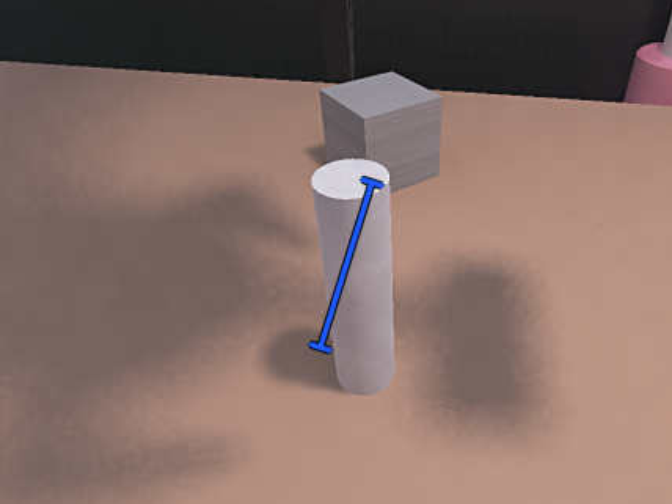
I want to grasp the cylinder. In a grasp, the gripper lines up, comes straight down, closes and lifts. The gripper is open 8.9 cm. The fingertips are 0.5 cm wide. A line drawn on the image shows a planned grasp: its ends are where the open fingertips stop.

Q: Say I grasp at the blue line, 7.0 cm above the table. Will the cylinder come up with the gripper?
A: Yes
